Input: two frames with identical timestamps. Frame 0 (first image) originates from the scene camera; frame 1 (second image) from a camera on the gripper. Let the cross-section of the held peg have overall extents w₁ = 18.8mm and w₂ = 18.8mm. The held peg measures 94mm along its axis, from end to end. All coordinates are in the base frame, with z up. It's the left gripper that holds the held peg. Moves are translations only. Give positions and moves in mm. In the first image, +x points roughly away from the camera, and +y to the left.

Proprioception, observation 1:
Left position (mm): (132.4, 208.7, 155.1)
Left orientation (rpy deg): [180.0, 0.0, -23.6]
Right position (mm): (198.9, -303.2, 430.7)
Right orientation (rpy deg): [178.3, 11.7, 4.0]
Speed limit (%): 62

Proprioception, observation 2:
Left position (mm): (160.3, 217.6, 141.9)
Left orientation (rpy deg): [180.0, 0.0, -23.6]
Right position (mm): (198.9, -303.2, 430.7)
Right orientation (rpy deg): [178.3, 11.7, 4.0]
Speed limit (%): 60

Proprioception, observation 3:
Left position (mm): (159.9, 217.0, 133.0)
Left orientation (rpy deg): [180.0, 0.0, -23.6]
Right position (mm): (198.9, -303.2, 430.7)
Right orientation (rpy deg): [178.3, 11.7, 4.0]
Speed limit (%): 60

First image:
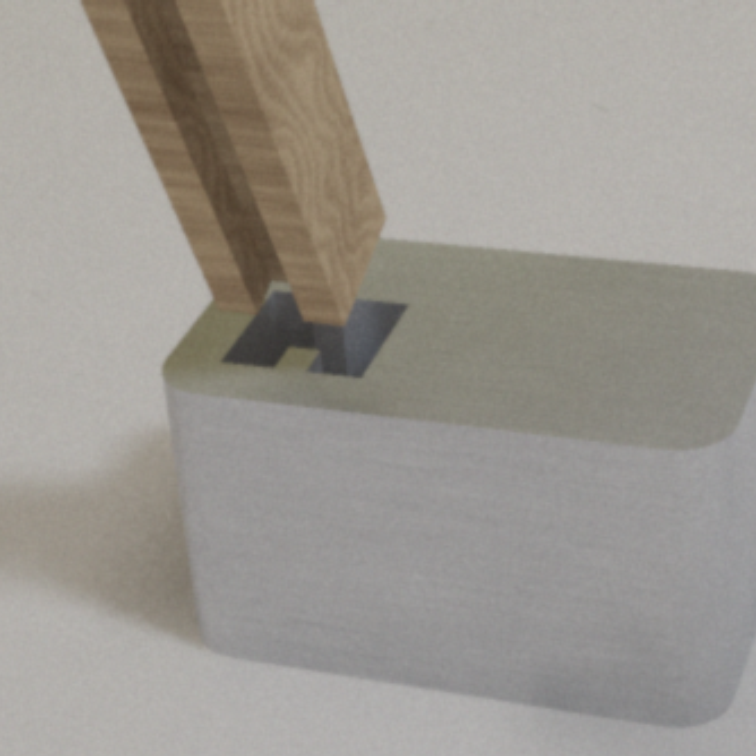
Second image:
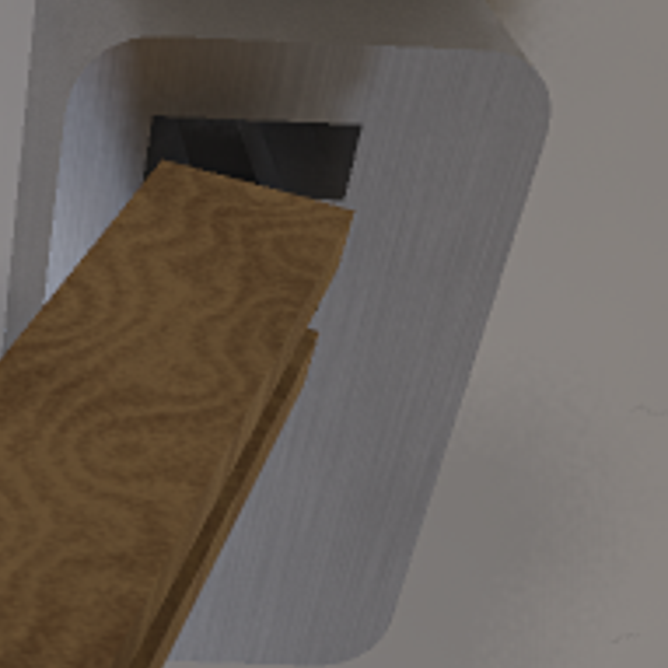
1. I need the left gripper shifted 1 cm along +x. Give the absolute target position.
(169.9, 217.0, 133.0)
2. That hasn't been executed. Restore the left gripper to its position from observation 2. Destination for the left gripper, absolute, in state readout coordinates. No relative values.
(160.3, 217.6, 141.9)
